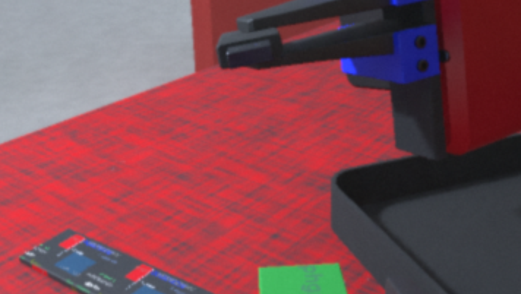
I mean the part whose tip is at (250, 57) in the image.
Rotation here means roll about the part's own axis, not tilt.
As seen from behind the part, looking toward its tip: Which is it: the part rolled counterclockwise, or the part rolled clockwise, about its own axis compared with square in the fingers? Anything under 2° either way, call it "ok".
clockwise
